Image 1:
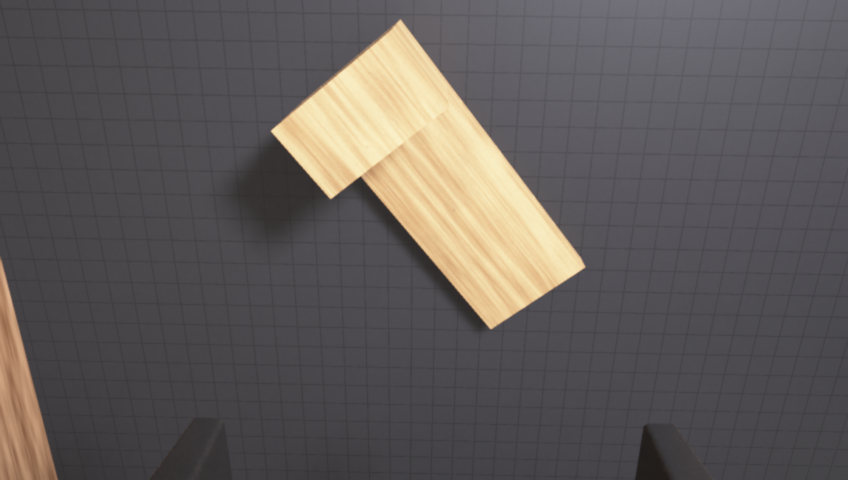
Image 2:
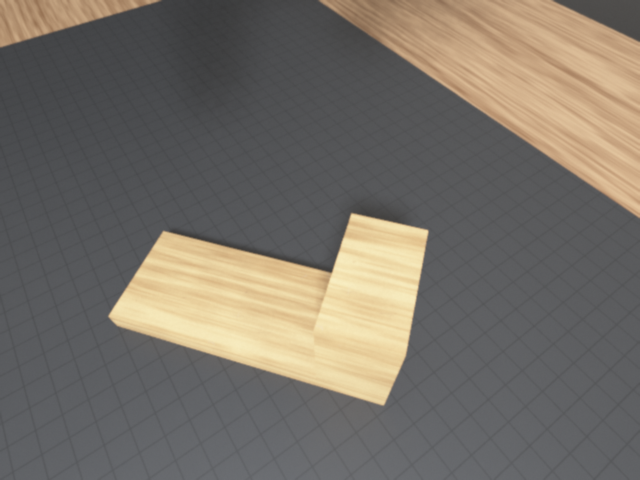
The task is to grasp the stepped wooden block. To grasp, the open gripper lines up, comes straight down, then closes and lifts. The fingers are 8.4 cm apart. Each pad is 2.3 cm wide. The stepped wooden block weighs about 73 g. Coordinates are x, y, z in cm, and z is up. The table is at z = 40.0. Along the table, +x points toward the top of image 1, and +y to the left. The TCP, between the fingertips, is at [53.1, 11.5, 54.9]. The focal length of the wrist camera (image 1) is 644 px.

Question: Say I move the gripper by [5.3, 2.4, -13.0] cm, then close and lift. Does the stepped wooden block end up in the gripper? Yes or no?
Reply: Yes

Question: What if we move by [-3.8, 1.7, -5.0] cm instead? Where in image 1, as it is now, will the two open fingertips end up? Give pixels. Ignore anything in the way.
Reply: [236, 448] and [515, 452]

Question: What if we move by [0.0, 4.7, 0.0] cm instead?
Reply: [6, 461] and [408, 466]

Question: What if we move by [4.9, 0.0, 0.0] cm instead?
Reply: [199, 248] and [670, 251]
